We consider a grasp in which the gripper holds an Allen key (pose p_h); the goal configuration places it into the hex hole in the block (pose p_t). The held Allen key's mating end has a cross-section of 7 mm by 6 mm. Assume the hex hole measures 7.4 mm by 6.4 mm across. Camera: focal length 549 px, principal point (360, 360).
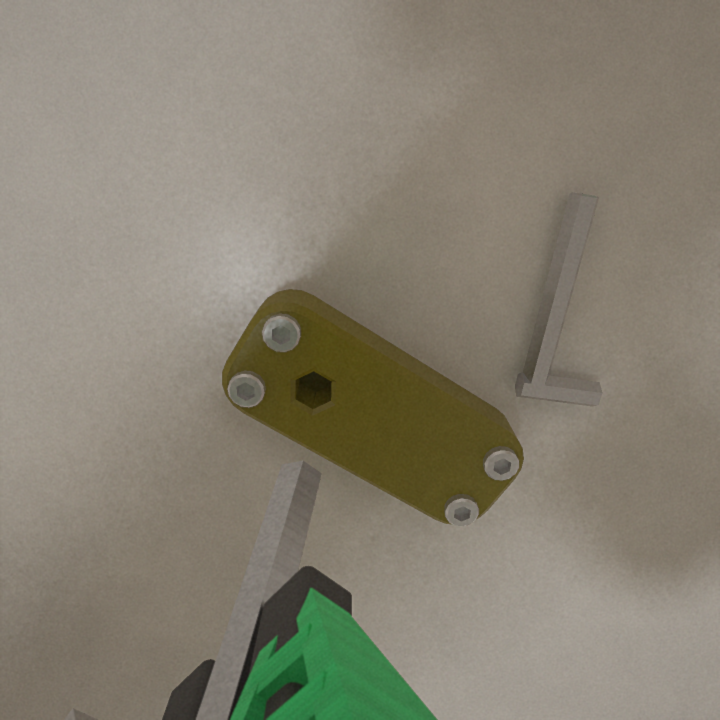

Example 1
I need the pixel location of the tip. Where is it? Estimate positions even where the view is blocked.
(300, 474)

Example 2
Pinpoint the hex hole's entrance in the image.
(313, 392)

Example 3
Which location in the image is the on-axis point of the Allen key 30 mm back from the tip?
(241, 681)

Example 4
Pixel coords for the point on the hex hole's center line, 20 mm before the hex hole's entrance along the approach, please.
(301, 449)

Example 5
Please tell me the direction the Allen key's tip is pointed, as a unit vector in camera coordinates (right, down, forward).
[0.12, -0.55, 0.83]

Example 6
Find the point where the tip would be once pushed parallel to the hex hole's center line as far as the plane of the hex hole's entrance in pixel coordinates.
(310, 422)

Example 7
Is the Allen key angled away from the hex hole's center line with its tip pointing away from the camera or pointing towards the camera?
Towards

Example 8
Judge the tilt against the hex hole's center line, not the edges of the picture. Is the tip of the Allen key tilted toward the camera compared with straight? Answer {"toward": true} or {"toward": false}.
{"toward": true}

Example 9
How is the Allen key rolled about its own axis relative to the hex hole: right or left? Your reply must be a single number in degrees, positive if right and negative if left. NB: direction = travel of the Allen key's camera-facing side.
+9

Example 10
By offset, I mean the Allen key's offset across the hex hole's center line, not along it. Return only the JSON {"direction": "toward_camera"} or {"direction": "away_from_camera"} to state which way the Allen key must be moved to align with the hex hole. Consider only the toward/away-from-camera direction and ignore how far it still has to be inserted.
{"direction": "toward_camera"}

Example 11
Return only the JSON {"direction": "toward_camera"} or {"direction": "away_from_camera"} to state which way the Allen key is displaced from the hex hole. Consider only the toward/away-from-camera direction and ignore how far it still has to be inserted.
{"direction": "away_from_camera"}

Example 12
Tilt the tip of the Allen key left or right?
Left
